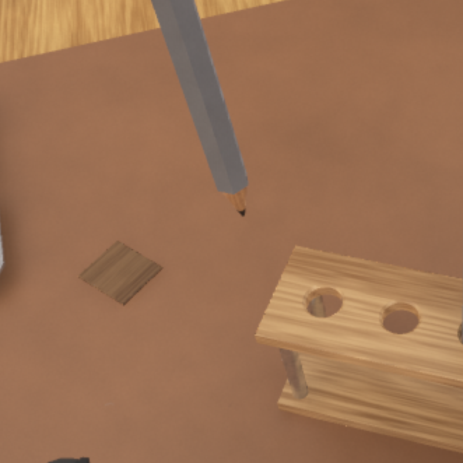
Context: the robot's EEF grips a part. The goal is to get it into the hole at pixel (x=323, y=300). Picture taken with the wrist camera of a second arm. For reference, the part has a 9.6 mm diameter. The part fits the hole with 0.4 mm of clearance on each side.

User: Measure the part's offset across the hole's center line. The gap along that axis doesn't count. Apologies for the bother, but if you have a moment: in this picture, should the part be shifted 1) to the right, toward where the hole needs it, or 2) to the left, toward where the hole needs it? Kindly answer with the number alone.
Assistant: 1

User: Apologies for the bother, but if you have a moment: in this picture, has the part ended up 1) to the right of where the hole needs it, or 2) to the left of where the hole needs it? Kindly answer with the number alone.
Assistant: 2

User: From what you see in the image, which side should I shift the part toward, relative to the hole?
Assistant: The right

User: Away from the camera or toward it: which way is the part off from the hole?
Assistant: away

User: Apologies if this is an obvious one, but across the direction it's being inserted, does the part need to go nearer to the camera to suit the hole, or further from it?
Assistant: nearer
